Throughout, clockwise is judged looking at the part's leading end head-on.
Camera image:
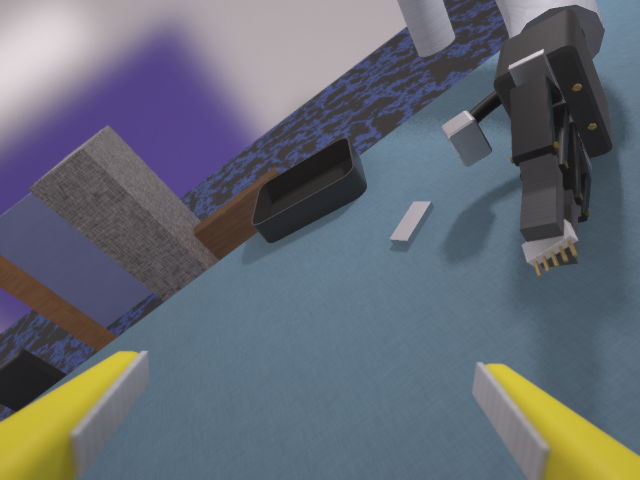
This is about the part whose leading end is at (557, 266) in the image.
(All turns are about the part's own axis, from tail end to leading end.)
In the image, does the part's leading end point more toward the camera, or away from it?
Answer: toward
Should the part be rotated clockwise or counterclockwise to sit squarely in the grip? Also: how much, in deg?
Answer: clockwise, 19.7 degrees
